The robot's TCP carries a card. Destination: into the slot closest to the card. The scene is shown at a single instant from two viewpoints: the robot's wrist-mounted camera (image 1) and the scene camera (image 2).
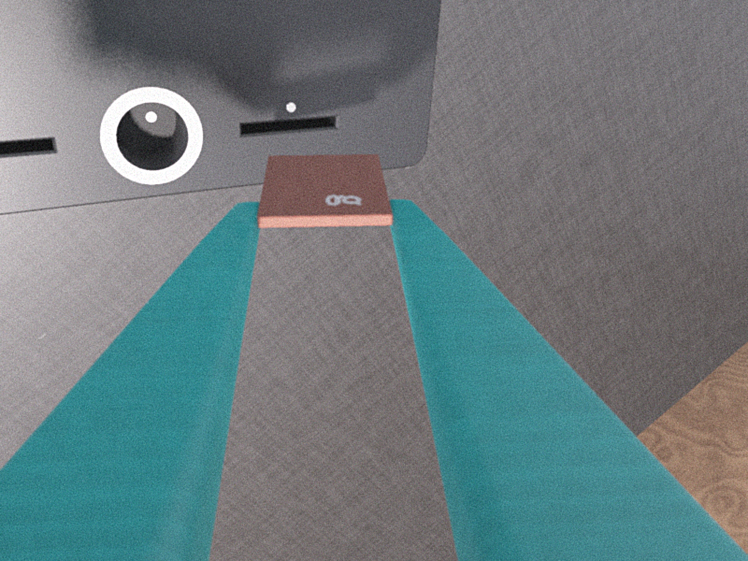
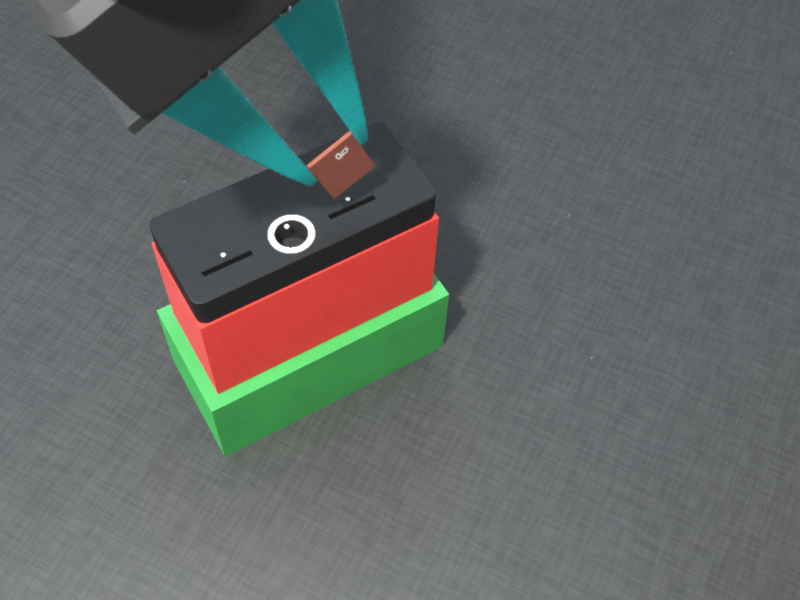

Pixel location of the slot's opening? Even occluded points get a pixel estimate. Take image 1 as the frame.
[290, 126]
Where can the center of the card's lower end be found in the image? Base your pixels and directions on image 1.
[323, 159]
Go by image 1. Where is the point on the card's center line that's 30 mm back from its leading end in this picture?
[325, 216]
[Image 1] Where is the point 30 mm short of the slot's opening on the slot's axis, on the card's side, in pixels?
[341, 166]
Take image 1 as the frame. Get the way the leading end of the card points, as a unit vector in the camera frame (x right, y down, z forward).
[-0.07, -0.51, 0.86]
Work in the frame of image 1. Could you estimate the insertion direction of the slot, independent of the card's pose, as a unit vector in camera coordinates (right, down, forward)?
[-0.45, -0.46, 0.77]
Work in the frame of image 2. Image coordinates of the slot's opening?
[352, 206]
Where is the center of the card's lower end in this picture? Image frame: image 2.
[353, 181]
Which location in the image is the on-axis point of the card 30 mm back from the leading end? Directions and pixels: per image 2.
[330, 151]
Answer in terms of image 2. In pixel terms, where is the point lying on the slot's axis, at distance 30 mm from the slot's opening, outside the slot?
[351, 165]
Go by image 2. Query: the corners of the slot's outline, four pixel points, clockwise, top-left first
[328, 214], [373, 194], [376, 197], [331, 218]
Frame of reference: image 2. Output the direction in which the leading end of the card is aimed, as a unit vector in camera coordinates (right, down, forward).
[0.29, 0.31, 0.90]
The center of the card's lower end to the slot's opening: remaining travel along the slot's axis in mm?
21 mm
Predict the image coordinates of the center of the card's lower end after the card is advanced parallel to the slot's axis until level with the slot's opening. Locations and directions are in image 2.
[354, 208]
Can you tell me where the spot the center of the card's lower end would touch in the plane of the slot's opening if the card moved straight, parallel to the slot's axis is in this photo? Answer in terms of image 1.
[291, 132]
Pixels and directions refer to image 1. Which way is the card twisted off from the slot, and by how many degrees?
Counterclockwise, 2.8°
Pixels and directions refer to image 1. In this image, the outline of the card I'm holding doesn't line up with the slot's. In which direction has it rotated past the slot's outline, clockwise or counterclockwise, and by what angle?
Counterclockwise, 2.8°.
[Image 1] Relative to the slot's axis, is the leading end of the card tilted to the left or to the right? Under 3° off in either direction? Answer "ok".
right
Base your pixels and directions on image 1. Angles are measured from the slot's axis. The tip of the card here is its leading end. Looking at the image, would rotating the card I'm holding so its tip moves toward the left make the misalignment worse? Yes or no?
No
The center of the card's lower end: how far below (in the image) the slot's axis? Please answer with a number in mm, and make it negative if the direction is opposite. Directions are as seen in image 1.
+2
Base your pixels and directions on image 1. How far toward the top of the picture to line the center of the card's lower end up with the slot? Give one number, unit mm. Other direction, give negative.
+2
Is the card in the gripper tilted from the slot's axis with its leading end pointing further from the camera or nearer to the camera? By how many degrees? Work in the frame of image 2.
further, 12.0°
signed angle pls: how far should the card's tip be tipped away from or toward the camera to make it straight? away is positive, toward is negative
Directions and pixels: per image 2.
-12.0°
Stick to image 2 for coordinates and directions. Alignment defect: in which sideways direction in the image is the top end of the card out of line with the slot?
Left
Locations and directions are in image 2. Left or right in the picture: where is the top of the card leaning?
Left
